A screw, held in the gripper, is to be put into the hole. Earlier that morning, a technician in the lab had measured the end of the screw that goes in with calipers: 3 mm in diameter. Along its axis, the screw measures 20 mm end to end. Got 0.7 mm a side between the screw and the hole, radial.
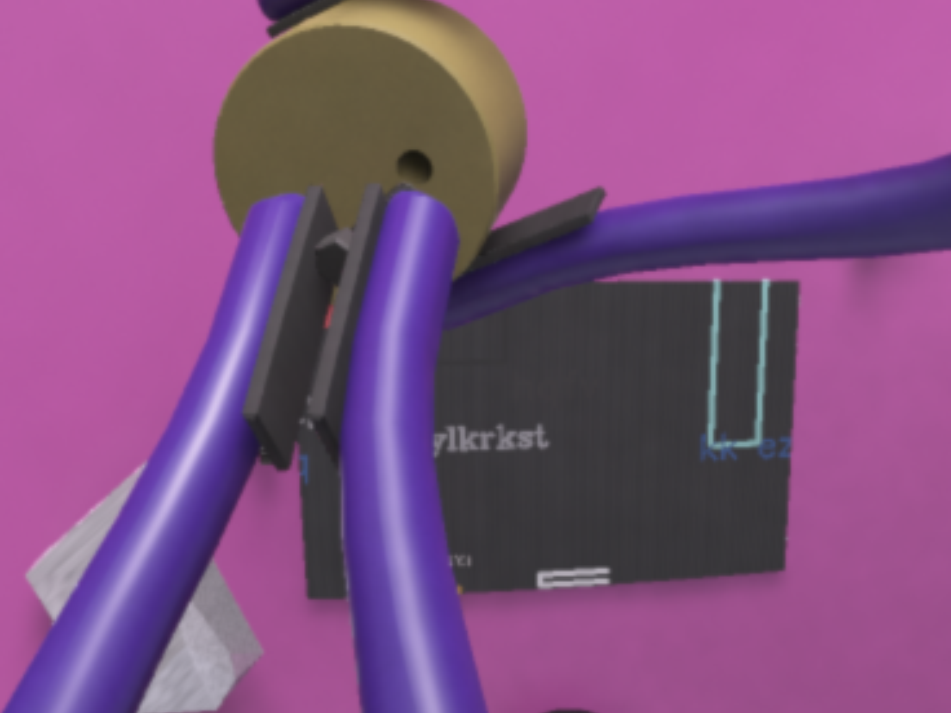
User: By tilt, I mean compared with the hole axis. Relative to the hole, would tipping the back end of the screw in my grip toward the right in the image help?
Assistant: Yes
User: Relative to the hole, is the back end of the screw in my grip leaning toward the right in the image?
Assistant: No
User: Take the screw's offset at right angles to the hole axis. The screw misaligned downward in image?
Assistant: Yes
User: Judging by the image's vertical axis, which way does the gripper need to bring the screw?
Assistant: Up
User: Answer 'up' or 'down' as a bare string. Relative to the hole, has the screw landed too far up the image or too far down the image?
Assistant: down
